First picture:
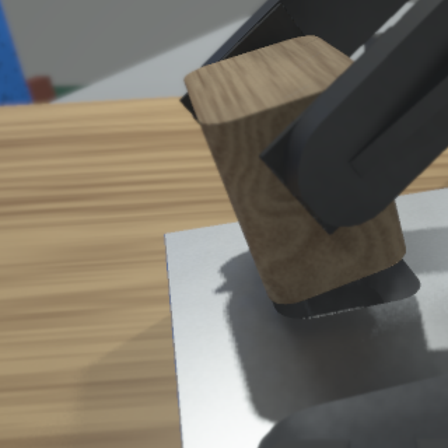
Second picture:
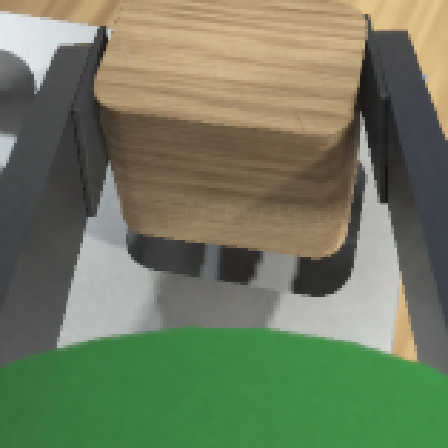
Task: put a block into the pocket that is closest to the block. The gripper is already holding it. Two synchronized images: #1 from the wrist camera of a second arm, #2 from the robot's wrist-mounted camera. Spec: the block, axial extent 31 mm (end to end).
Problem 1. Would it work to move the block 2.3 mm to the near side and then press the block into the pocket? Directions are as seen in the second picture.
Not yet. Tilt the block's top 11° to the near side, pivoting on its leading end. Then make that move, and guide it straight in.
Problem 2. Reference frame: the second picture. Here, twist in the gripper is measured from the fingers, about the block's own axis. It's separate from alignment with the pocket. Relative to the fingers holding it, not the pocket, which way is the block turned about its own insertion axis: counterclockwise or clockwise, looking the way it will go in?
Clockwise
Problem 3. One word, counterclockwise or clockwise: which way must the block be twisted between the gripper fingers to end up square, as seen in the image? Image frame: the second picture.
counterclockwise
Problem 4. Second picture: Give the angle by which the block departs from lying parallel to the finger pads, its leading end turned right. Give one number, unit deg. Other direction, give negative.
-1
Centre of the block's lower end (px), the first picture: (318, 238)
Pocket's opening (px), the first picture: (330, 261)
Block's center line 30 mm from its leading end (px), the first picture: (267, 80)
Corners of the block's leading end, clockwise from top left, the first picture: (240, 223), (352, 182), (415, 258), (274, 312)
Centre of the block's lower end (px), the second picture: (242, 180)
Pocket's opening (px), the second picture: (247, 206)
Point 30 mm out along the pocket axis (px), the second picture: (237, 126)
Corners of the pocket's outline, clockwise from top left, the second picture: (156, 119), (370, 152), (347, 302), (117, 264)
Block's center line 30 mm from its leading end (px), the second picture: (234, 58)
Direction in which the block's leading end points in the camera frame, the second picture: [0.00, 0.66, 0.75]
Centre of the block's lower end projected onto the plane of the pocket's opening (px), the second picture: (244, 194)
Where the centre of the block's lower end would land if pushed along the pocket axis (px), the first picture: (321, 265)
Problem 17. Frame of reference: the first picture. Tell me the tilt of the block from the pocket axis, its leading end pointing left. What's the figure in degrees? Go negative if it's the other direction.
-11
